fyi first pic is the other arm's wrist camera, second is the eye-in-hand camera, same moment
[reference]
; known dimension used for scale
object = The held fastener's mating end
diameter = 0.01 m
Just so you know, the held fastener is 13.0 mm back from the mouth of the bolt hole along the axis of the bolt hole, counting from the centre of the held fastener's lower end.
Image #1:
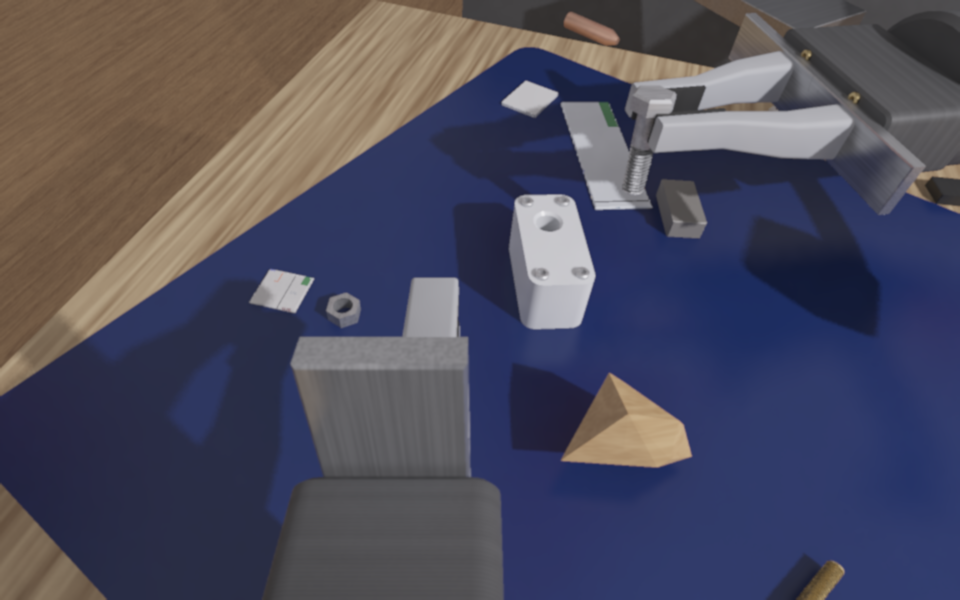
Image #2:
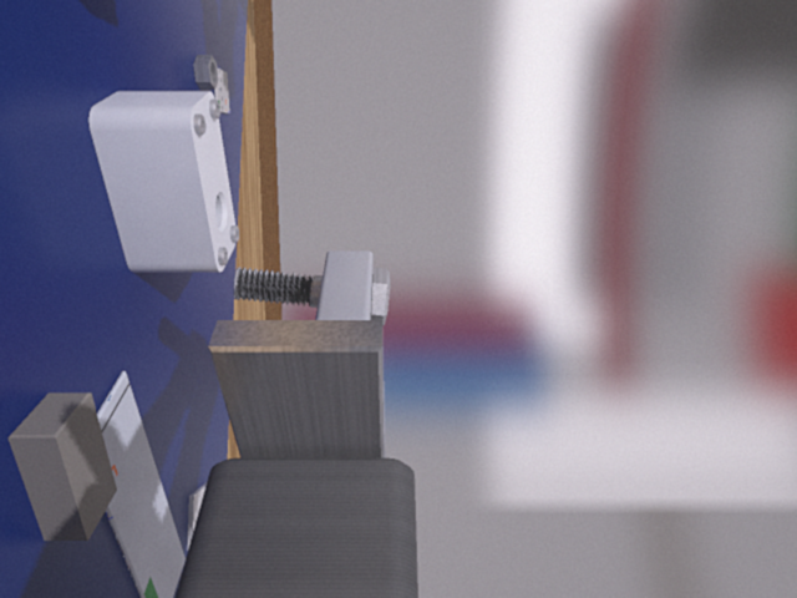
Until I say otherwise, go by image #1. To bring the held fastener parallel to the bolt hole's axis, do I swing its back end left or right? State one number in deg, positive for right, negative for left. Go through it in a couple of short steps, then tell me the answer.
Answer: Leading end at [632, 189]
30 mm back along its center line: [647, 126]
If it were straight, that would be at [651, 131]
The difference has a component of 4.8 px left
At about 2.49 px/mm, that's 4.8 / 2.49 = 1.9 mm
Its back end leans asin(1.9 / 30) = 4° that way, so its leading end points right
Answer: 4
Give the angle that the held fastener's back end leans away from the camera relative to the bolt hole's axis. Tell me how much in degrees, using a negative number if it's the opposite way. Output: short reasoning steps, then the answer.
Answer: Leading end at [632, 189]
30 mm back along its center line: [647, 126]
If it were straight, that would be at [651, 131]
The difference has a component of 4.8 px away from the camera
At about 1.35 px/mm, that's 4.8 / 1.35 = 3.6 mm
Its back end leans asin(3.6 / 30) = 7° that way, so its leading end points towards the camera
Answer: 7
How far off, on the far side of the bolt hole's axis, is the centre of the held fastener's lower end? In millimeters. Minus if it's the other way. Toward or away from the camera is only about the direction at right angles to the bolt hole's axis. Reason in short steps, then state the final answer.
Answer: Image #1: leading end at [632, 189], bolt hole at [548, 221]
Image #2: leading end at [236, 283], bolt hole at [221, 211]
Let g be the gap along the axis, d the offset away from image #1's camera, and s the offset to the right in image #1
s ≈ 32.6 mm
In image #1 it looks 20.5 mm out along the axis: 0.75 g + 0.66 d - 0.05 s = 20.5
In image #2 it looks 20.8 mm across the axis (down is positive): 1.0 d + 0.06 s = 20.8
Solving: g = 12.9 mm, d = 18.8 mm
Answer: 18.8
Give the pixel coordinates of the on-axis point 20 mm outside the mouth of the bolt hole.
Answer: [555, 186]
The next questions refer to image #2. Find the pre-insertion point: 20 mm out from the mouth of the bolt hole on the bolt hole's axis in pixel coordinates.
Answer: [279, 211]
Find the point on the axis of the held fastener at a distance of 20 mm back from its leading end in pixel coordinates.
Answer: [305, 290]
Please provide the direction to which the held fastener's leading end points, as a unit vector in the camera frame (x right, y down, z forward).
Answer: [-0.99, -0.11, -0.09]
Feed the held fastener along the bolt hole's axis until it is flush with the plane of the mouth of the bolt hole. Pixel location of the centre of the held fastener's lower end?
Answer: [192, 283]
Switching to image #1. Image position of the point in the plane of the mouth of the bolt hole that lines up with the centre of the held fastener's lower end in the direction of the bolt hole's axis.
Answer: [625, 211]
